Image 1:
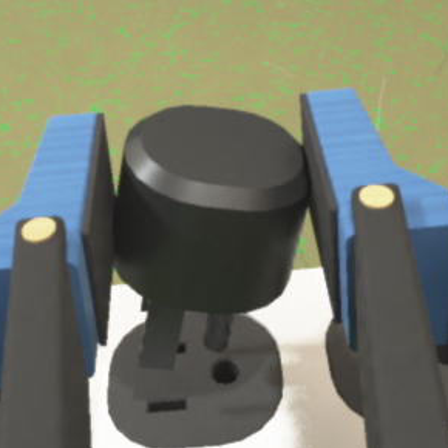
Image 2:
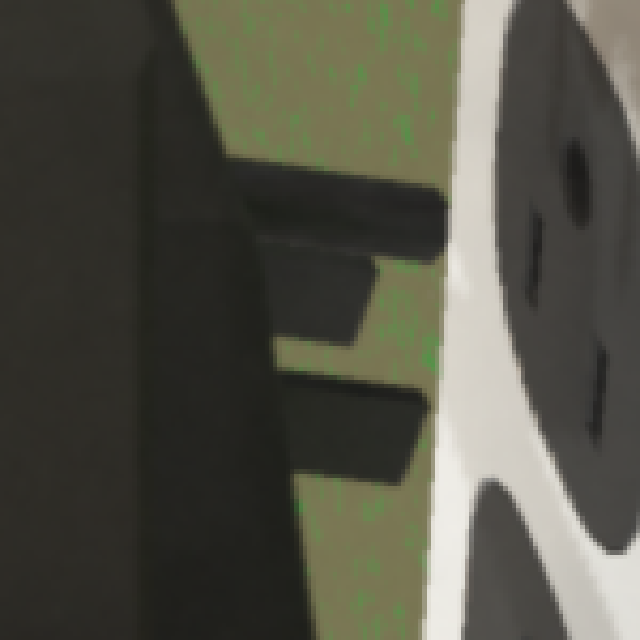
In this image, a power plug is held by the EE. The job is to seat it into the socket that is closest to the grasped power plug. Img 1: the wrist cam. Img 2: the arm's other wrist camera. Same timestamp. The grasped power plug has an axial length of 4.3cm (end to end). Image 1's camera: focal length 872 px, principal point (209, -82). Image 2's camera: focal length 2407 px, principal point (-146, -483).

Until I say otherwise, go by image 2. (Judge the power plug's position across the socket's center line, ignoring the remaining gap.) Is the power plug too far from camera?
No
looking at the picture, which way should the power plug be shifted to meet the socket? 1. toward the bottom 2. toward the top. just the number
2
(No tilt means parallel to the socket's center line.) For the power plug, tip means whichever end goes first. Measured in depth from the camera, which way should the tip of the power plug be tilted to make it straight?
Toward the camera
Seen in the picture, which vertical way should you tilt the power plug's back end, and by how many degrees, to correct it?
Down, 11°
